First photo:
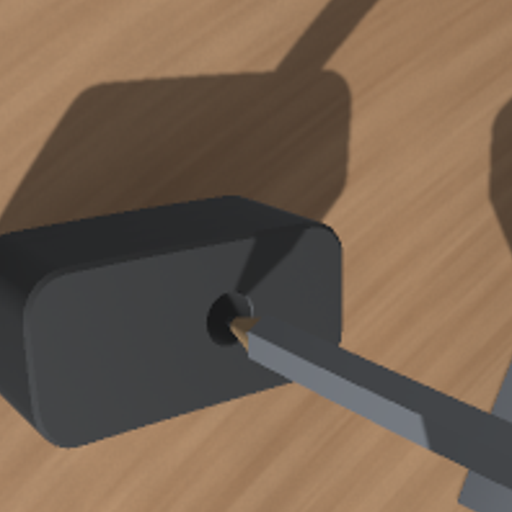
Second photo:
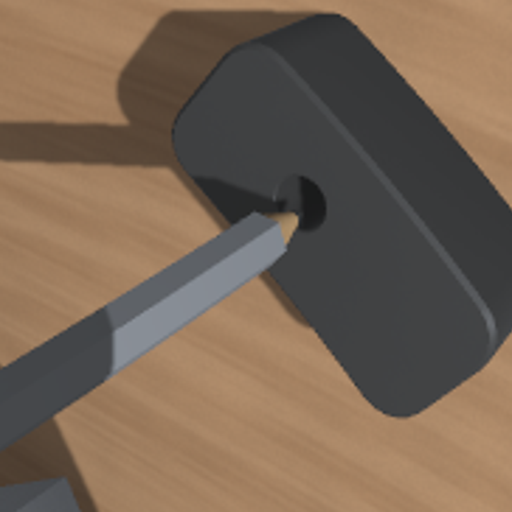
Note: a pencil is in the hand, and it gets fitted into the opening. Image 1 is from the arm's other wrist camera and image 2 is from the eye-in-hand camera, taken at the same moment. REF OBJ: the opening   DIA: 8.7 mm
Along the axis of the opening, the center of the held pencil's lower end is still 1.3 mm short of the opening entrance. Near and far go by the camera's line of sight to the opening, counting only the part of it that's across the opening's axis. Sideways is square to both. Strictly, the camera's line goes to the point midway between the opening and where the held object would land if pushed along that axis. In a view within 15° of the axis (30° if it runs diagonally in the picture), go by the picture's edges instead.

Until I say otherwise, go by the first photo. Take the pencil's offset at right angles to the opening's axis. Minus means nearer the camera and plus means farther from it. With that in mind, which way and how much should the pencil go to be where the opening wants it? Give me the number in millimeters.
+1.1 mm

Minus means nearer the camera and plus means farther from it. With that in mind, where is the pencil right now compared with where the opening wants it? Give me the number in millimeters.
-1.1 mm

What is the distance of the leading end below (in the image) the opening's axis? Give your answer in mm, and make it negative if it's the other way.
0.5

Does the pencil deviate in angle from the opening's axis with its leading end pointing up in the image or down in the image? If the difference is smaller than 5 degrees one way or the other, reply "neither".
neither
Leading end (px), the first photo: (227, 320)
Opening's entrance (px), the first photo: (230, 318)
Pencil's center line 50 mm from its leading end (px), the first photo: (419, 413)
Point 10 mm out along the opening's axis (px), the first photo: (261, 333)
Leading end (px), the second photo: (300, 213)
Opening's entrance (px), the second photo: (299, 203)
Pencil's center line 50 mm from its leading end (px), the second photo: (115, 336)
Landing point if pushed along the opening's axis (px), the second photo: (303, 210)
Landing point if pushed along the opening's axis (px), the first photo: (224, 318)
